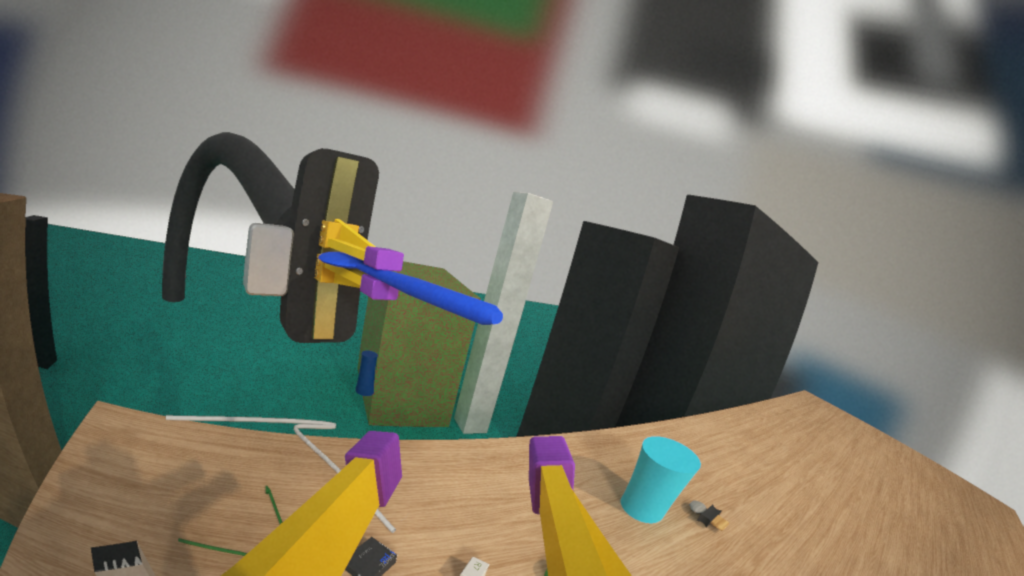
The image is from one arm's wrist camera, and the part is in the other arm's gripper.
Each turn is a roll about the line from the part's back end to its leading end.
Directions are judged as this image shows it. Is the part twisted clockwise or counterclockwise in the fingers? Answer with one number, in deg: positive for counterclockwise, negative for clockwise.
5.7
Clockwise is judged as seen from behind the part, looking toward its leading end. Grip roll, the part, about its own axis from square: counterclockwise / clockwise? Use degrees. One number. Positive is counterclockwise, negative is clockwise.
-5.7
